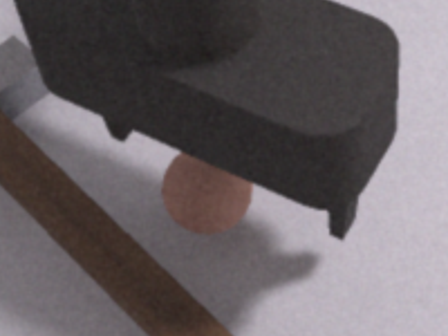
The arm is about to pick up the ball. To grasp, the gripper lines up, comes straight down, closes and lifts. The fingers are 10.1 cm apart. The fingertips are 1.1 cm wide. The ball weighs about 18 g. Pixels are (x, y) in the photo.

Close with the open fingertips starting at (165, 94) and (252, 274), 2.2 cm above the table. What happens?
It's held firmly, and lifts cleanly.
